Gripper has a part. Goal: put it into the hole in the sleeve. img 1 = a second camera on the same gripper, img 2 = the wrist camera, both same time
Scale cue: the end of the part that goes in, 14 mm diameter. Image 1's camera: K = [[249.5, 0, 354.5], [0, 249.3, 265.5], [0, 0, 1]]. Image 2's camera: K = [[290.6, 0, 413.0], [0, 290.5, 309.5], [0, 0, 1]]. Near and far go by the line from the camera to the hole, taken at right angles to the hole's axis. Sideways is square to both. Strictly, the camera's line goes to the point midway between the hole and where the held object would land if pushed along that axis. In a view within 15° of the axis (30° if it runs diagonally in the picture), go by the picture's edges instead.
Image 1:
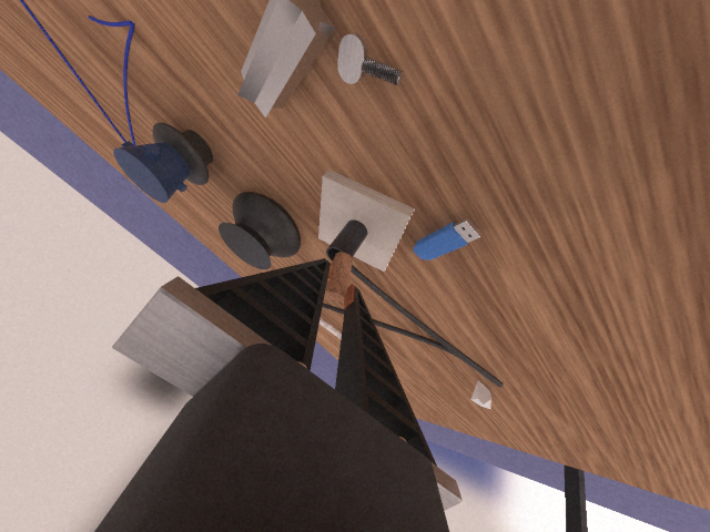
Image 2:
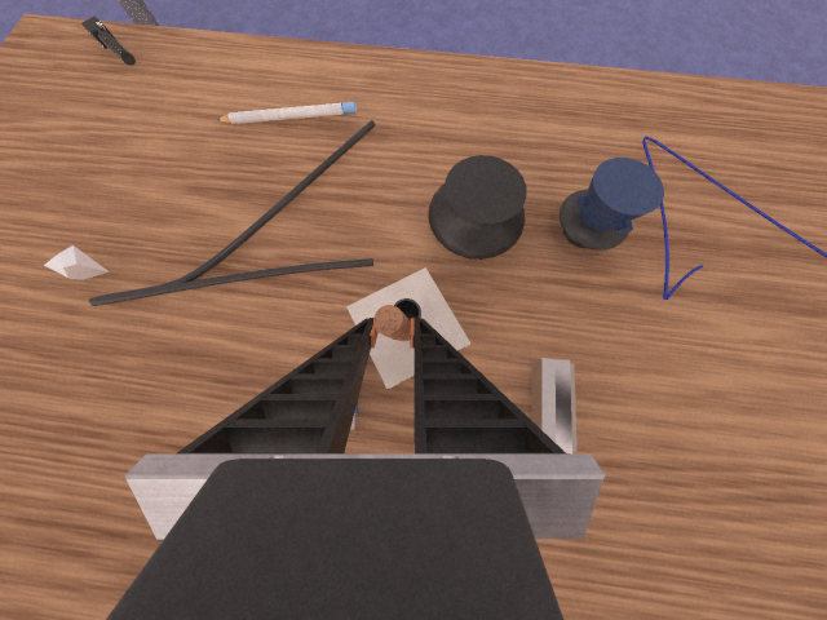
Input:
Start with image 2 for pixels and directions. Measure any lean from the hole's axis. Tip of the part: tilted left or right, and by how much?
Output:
Right by 17°

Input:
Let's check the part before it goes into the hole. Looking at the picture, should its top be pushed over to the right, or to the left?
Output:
Right

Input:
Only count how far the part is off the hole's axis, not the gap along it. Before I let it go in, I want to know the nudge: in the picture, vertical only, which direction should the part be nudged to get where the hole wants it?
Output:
Up

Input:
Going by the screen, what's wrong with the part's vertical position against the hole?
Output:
It's low

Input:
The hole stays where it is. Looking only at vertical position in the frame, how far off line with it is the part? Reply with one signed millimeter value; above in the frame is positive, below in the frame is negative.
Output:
-13 mm
